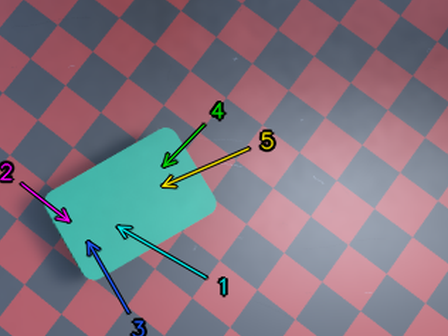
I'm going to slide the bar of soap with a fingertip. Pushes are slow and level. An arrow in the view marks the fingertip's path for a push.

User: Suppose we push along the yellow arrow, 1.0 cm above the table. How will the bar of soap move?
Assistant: It slides along with almost no turn.
